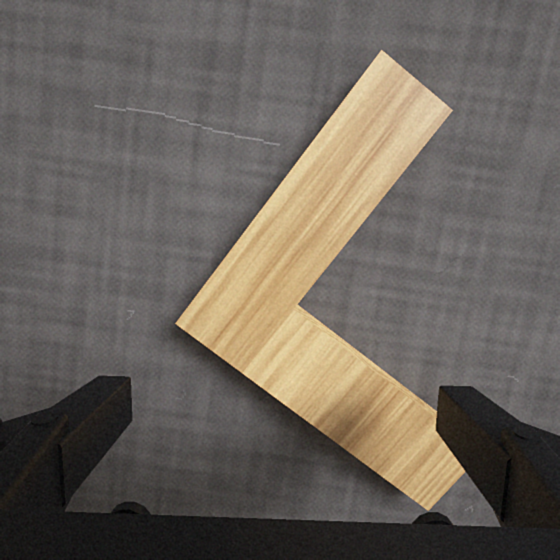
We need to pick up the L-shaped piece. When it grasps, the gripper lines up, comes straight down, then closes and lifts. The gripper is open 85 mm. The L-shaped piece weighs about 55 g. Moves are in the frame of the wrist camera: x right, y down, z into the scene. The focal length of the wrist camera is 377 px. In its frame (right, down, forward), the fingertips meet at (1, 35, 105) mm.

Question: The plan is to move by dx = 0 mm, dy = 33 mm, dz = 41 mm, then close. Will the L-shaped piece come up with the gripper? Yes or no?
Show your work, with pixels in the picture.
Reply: Open fingertips: (172, 449) and (392, 456)
Their height above the table: 11 mm
Way in: a finger hits the L-shaped piece at (419, 481).
Answer: No
